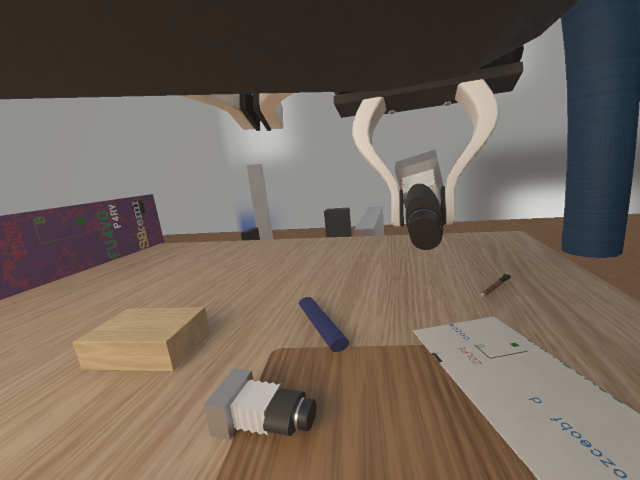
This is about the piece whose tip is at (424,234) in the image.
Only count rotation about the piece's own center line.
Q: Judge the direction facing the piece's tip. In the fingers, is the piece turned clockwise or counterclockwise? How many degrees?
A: Counterclockwise, 12.7°
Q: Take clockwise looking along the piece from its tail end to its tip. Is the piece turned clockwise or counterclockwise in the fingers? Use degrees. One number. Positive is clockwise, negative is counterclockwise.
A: +12.7
